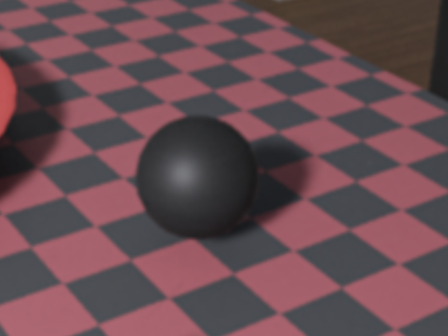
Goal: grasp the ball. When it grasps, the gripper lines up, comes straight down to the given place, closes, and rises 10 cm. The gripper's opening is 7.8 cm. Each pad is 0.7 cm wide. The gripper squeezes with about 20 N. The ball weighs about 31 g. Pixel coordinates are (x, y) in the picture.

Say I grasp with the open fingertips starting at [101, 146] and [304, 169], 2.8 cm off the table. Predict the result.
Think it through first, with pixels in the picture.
Way in: clear.
The fingers overlap it by 1.8 cm from their tips.
Width at the pads: 4.3 cm
Once gripped, the pads press on it about 15° from head-on.
Weight: about 31 g
Center of mass: [197, 177], 0.6 cm horizontally from the middle of where it's gripped
The pads can hold that.
Answer: It's held firmly, and lifts cleanly.
